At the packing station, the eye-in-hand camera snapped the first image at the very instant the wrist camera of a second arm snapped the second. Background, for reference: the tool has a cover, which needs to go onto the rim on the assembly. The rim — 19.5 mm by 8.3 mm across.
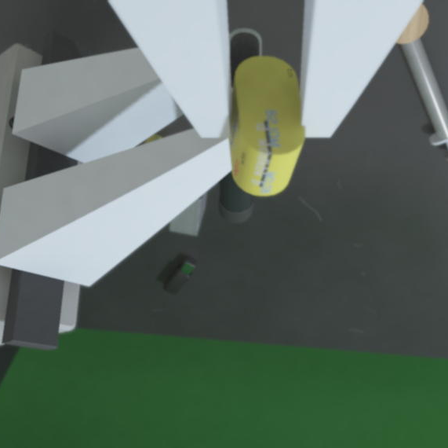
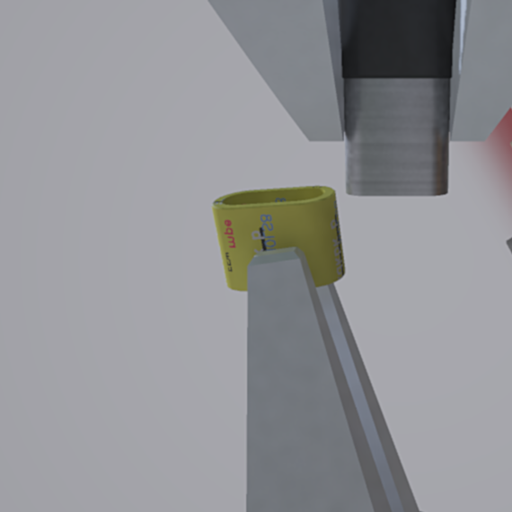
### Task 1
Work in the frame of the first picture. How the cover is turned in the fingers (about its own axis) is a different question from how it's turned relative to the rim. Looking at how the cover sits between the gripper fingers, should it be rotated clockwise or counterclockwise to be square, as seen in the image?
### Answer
Clockwise
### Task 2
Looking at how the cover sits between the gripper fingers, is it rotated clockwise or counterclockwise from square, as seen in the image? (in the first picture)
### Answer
Counterclockwise
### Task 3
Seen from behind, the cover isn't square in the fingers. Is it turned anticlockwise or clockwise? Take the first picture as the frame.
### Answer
anticlockwise
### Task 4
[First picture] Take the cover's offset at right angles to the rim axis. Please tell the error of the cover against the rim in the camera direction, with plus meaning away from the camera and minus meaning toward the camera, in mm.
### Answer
-24 mm
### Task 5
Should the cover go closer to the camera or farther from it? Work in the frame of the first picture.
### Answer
Farther
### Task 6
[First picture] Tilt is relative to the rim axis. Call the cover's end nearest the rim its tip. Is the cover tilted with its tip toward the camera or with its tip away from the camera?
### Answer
It's tilted 6° with its tip toward the camera.
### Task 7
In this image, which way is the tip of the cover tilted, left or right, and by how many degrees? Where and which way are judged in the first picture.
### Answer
Left, 4 degrees
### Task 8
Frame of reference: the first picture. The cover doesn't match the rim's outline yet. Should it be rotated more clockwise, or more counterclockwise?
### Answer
It should be rotated more clockwise.
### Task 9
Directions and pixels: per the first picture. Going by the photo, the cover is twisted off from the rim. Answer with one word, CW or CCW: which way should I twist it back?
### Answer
CW
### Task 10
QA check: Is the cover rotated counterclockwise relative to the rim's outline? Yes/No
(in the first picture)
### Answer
Yes
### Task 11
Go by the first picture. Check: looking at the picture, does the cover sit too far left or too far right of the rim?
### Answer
Too far right
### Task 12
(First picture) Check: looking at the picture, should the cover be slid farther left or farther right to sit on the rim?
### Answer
Farther left
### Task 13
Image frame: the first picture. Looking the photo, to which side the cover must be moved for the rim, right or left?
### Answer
Left
